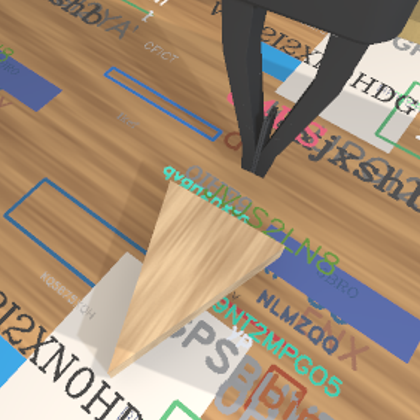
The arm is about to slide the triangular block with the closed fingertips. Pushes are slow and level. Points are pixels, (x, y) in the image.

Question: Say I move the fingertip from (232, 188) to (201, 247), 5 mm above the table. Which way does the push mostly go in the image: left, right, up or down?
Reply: down

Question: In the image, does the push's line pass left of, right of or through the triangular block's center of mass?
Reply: Through it

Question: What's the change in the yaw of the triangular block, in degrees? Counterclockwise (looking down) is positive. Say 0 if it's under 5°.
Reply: 0
